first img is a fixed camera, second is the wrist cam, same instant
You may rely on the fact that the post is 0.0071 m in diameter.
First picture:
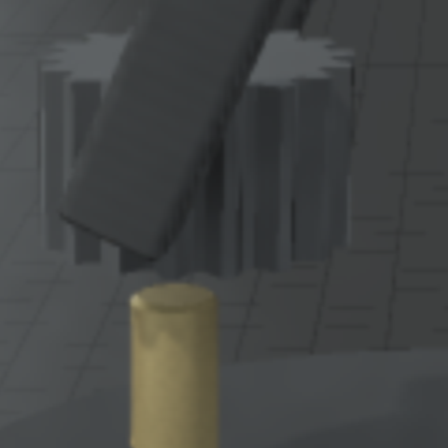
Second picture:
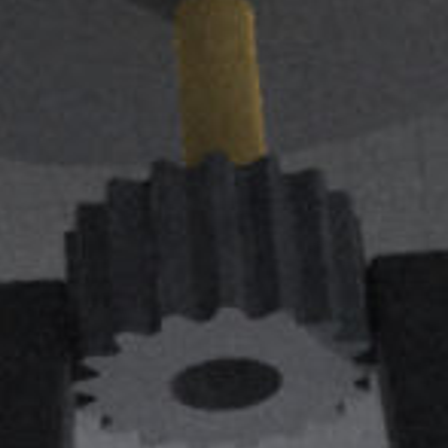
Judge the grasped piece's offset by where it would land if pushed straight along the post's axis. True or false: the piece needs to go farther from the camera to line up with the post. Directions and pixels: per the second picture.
True
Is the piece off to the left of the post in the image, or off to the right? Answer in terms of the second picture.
It's off to the left.
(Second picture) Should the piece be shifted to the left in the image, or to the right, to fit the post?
It should be shifted to the right.
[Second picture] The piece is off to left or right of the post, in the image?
Left
